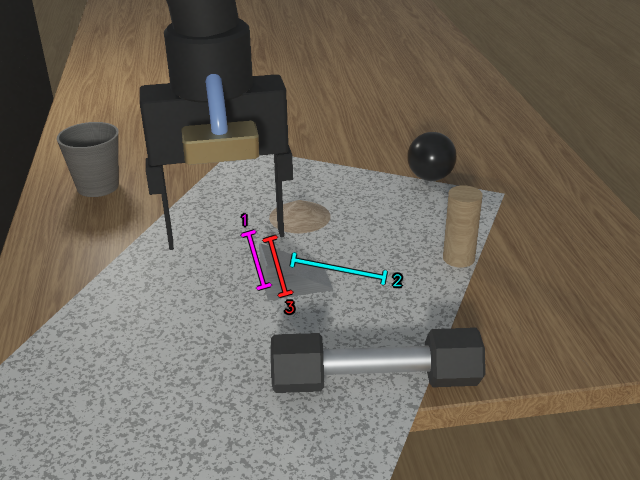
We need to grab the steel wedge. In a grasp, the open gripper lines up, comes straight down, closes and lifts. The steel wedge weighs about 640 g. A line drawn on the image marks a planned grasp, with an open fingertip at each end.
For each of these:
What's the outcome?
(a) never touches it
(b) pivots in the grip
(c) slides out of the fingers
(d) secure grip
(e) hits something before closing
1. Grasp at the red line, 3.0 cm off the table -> d
